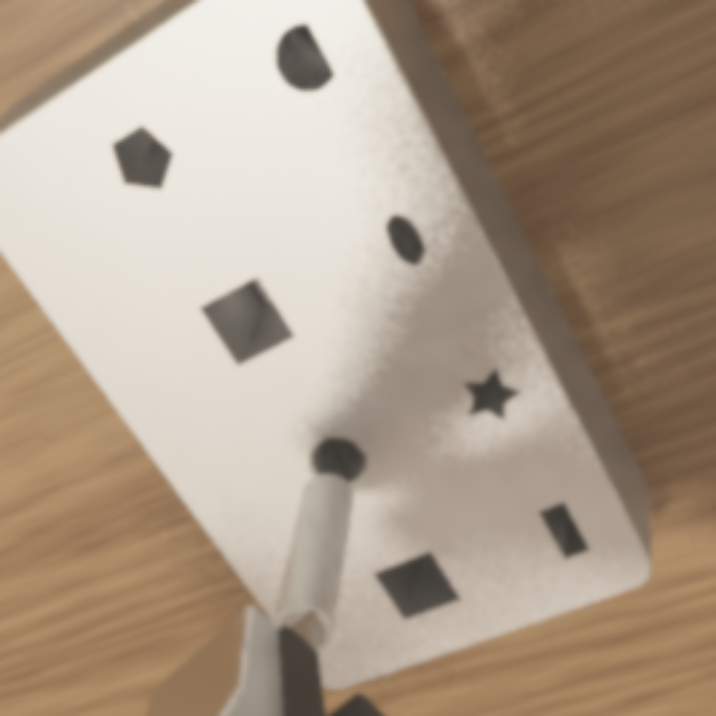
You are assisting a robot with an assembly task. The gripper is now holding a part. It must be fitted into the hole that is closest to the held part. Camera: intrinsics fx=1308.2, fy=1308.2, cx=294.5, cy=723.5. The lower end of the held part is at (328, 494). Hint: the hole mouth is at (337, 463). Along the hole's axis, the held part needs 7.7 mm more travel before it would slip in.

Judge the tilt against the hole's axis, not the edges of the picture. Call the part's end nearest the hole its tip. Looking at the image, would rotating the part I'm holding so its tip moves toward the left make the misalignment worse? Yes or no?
Yes
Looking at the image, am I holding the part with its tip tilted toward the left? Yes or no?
Yes
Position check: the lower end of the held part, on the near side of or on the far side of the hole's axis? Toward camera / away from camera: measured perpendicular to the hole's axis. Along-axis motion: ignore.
far side
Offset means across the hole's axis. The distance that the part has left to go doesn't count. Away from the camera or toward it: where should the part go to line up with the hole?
Toward it
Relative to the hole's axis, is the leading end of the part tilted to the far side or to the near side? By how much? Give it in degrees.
far side, 3 degrees
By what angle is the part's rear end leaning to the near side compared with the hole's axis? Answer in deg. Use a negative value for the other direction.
3
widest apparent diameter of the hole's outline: 53 px
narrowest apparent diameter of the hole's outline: 45 px
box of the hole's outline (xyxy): [311, 439, 364, 486]
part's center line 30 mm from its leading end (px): (308, 599)
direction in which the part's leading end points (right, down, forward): [0.12, -0.65, 0.75]
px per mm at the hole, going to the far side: 5.0
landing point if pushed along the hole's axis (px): (335, 469)
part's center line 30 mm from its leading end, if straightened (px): (298, 605)
